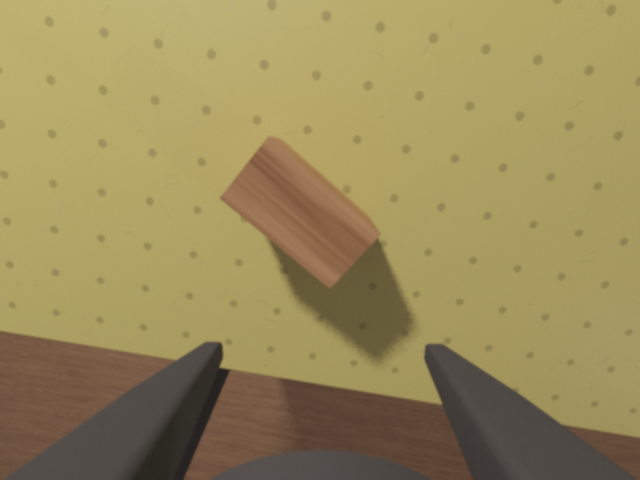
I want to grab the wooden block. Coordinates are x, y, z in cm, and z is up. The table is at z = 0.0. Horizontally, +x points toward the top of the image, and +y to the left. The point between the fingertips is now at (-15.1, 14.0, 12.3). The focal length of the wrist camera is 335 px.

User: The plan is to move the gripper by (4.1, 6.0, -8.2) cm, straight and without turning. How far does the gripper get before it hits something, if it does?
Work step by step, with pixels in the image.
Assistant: Path of the gripper's tip: (323, 351) to (224, 210)
Height above the table: 12.3 cm to 4.1 cm
After 8.9 cm, a finger hits the wooden block at (309, 235).
Answer: About 8.9 cm

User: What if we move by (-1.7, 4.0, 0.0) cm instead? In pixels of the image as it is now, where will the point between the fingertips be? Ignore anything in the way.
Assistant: (226, 386)

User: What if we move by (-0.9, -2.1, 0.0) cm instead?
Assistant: (375, 371)

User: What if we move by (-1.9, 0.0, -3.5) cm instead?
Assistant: (323, 343)

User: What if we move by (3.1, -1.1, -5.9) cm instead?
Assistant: (344, 237)
